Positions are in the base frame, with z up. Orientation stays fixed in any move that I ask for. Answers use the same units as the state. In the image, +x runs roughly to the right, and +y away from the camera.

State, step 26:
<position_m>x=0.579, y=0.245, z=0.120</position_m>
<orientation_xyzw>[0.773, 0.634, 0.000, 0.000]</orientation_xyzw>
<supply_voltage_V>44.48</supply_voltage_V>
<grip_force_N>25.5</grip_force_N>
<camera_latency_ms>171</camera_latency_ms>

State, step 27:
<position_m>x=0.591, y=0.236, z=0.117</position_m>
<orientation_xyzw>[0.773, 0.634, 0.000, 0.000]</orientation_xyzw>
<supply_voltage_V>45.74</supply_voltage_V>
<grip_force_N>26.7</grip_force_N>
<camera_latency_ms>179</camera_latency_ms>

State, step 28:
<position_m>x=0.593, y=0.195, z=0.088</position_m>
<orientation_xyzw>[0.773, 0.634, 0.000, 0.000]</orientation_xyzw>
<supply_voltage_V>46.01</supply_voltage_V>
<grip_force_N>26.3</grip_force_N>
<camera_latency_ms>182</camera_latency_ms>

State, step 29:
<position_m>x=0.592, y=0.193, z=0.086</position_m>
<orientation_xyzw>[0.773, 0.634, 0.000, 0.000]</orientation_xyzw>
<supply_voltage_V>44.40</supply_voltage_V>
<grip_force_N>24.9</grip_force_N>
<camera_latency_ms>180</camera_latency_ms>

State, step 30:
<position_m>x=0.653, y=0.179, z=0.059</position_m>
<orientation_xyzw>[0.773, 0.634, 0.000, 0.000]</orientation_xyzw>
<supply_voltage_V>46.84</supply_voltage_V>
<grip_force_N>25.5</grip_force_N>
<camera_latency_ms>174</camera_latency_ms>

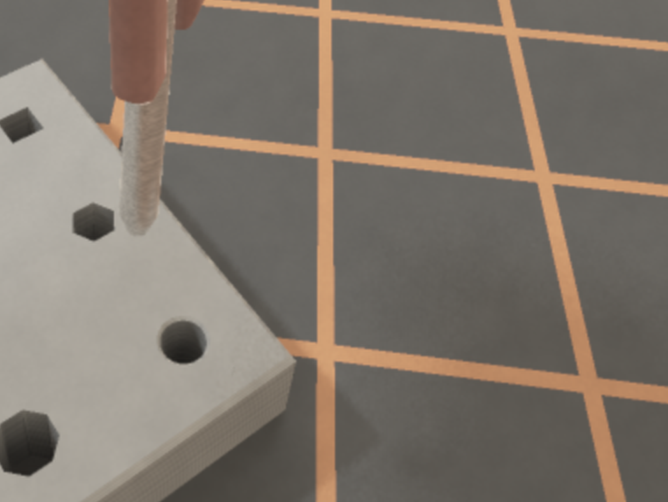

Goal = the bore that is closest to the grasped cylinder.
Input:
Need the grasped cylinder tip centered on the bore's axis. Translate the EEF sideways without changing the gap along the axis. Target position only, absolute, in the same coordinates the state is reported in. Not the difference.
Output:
x=0.659, y=0.178, z=0.059
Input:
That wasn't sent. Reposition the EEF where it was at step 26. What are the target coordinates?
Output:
x=0.579, y=0.245, z=0.120
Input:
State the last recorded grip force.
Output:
25.5 N
